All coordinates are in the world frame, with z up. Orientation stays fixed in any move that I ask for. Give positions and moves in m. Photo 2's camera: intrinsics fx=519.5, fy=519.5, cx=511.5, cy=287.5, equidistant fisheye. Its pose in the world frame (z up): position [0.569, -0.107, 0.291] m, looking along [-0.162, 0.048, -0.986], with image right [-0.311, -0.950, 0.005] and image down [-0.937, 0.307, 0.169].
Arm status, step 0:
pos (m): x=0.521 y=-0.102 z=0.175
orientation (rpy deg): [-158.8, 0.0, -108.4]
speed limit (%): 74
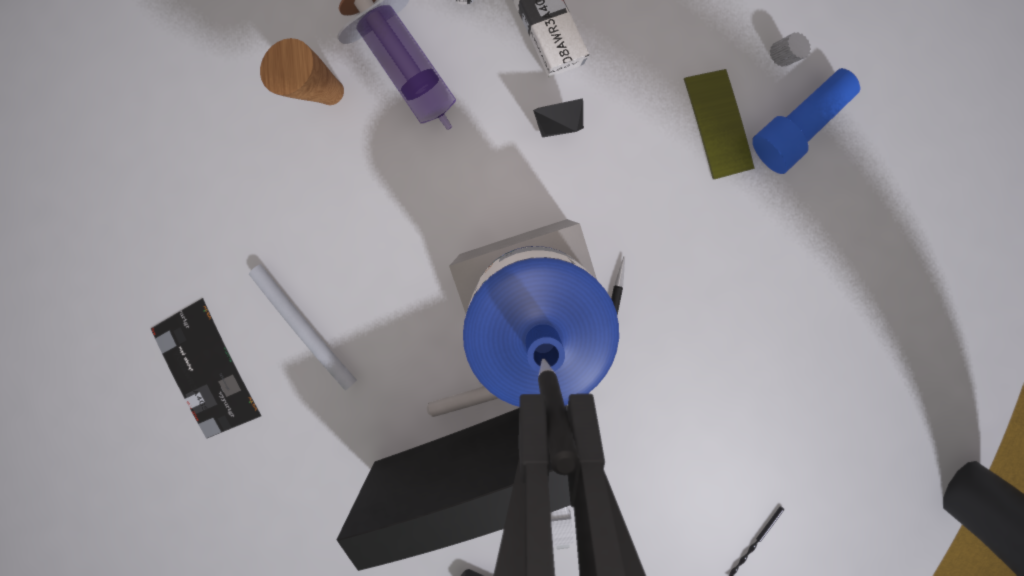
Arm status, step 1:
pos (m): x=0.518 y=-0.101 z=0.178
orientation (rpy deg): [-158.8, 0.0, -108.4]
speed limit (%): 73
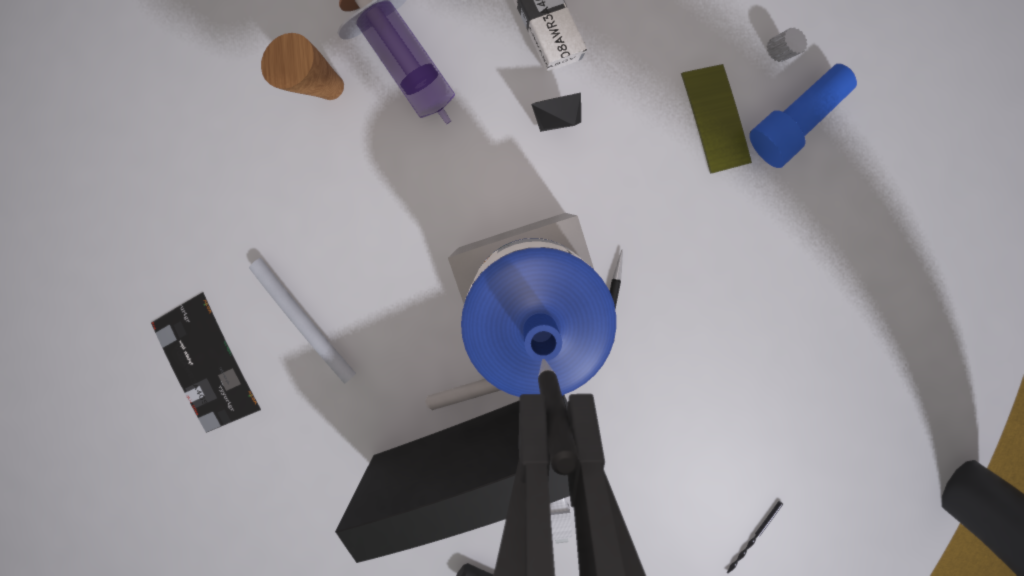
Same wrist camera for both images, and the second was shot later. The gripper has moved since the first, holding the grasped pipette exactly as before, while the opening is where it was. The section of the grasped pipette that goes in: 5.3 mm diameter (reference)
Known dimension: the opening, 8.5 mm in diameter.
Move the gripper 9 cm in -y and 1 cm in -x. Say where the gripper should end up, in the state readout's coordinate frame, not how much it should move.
x=0.508 y=-0.191 z=0.178
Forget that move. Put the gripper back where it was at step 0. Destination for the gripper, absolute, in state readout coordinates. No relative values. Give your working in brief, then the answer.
Now at x=0.518 y=-0.101 z=0.178
Move by x=0.003 y=-0.001 z=-0.003
x: 0.518 + 0.003 = 0.521
y: -0.101 - 0.001 = -0.102
z: 0.178 - 0.003 = 0.175
=> x=0.521 y=-0.102 z=0.175
